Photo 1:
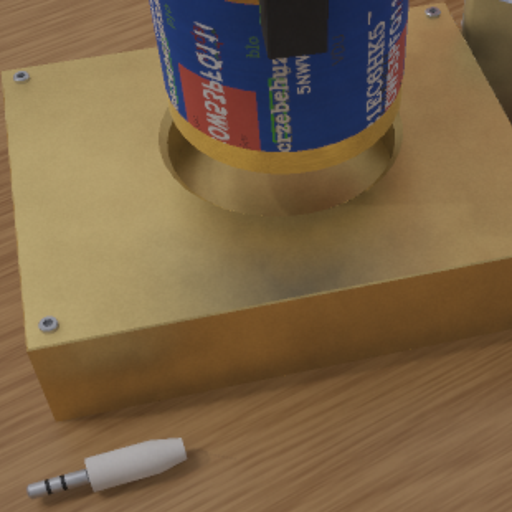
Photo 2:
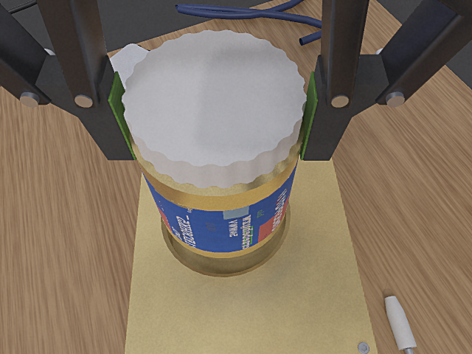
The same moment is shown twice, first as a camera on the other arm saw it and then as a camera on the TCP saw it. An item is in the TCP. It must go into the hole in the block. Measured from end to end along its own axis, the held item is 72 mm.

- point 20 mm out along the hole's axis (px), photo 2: (220, 192)
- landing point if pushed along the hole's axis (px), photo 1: (287, 130)
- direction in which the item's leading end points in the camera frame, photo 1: [0.01, 0.53, 0.85]
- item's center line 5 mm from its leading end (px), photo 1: (284, 78)
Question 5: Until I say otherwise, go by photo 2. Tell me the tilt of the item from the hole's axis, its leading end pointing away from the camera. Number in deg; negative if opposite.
1
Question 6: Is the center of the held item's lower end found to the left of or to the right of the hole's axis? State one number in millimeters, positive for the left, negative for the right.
-0.8
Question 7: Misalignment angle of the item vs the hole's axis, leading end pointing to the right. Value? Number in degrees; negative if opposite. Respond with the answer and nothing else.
-4
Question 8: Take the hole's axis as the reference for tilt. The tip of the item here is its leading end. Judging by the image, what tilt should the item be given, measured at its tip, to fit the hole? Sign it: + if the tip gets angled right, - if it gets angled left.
4°
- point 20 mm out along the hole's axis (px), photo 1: (276, 64)
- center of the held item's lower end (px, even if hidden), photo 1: (285, 94)
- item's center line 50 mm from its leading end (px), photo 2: (218, 133)
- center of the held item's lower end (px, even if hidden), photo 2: (223, 198)
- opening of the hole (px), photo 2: (225, 212)
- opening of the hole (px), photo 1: (280, 130)
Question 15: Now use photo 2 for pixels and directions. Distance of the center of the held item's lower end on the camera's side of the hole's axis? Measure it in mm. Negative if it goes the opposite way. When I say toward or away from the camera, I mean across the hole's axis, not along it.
-1.5
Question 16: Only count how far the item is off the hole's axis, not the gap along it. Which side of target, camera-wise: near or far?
Far.
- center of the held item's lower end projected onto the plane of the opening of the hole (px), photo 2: (226, 209)
